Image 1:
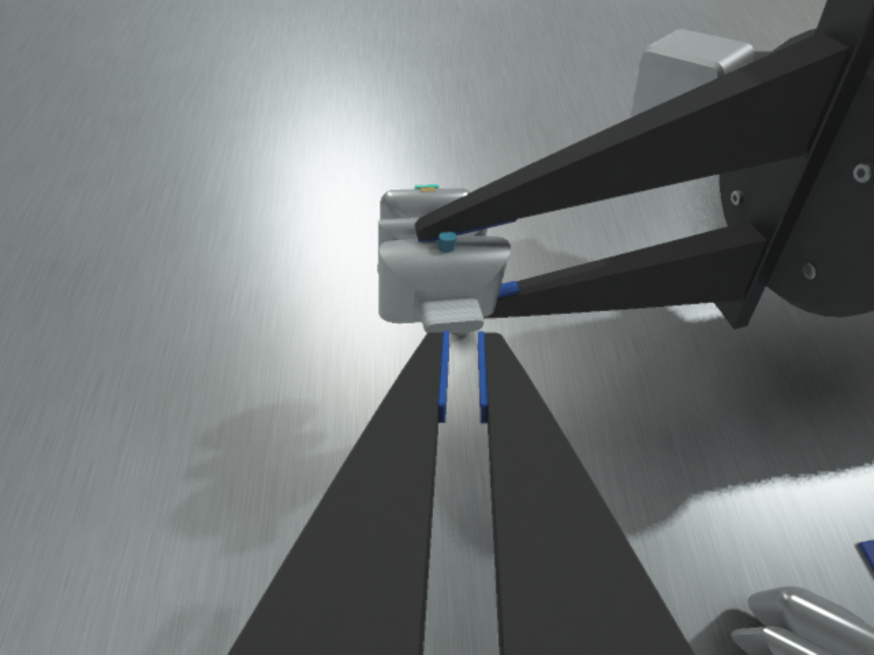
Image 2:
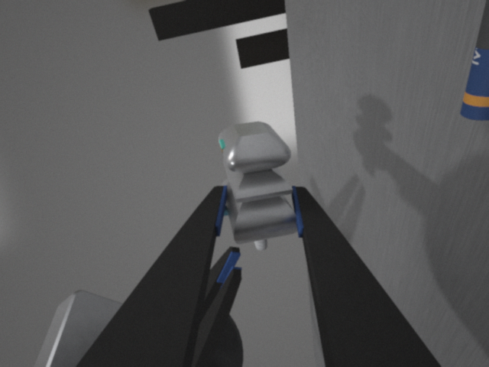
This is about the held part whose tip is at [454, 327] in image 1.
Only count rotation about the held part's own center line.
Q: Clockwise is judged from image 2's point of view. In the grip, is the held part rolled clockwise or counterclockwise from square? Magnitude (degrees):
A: Counterclockwise, 13.8°
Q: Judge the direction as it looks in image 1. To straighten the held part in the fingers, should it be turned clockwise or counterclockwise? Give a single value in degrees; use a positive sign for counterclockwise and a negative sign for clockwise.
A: 13.8
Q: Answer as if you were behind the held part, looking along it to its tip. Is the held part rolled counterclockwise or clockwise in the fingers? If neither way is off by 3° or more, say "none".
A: Counterclockwise
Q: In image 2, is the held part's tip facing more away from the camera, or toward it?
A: Away
